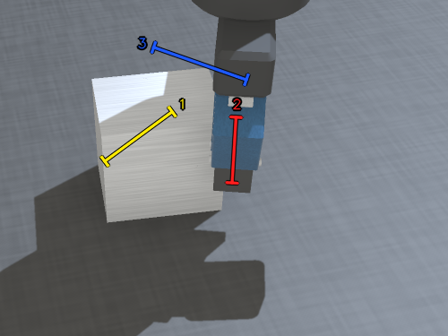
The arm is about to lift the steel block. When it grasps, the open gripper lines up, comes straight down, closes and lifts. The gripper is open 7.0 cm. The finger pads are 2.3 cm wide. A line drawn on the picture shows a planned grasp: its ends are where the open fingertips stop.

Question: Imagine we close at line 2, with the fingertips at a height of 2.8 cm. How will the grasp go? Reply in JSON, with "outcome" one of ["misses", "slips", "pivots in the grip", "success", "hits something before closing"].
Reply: {"outcome": "slips"}
